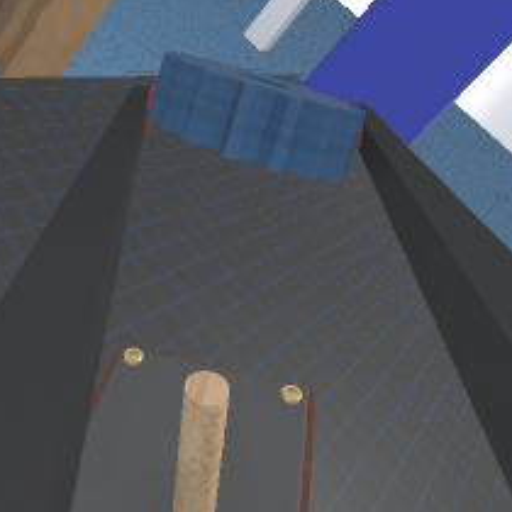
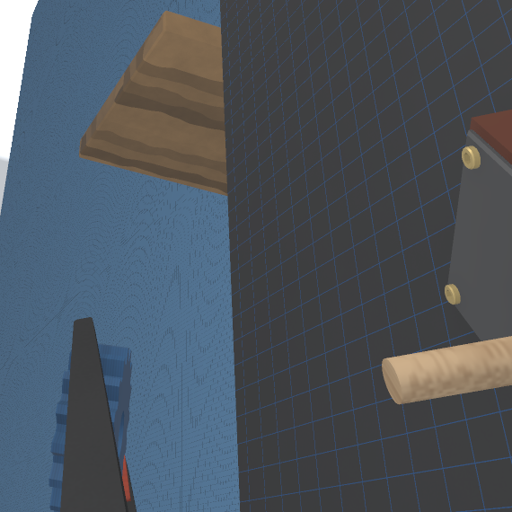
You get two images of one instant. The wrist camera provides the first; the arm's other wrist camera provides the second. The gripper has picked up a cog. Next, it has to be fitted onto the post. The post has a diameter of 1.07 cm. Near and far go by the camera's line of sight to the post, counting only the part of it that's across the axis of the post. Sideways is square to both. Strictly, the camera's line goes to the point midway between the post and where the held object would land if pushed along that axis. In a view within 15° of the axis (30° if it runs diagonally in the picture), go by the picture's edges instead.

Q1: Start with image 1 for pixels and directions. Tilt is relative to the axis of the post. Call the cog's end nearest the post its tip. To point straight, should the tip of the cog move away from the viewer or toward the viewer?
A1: away

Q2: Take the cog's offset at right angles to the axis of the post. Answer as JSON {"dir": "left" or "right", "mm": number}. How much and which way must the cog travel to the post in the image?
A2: {"dir": "left", "mm": 2}

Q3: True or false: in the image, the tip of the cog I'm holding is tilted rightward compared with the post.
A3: False

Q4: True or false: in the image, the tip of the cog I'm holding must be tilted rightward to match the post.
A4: True

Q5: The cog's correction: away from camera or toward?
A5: Away from the camera.
